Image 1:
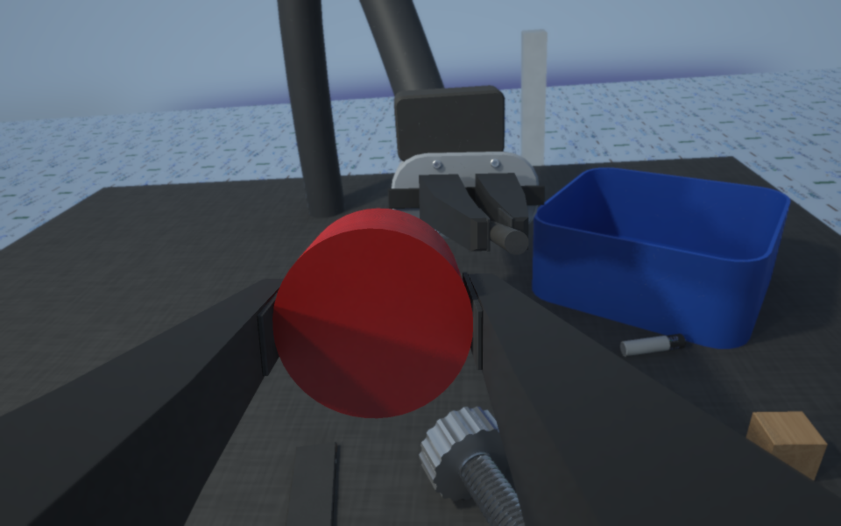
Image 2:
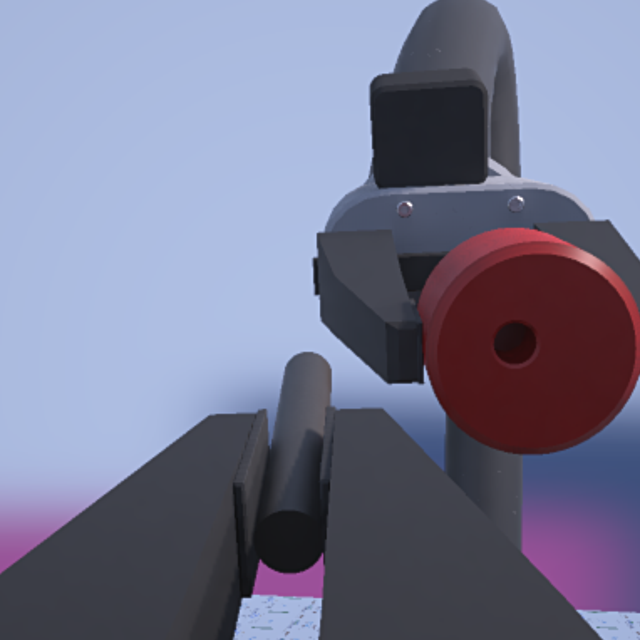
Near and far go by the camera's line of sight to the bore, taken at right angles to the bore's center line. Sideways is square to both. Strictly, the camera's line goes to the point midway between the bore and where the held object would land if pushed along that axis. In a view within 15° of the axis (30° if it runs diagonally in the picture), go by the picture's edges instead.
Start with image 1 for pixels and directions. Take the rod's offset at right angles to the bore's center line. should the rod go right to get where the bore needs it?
no
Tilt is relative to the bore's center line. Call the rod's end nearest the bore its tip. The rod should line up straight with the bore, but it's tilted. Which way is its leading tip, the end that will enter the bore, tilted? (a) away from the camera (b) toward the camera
b
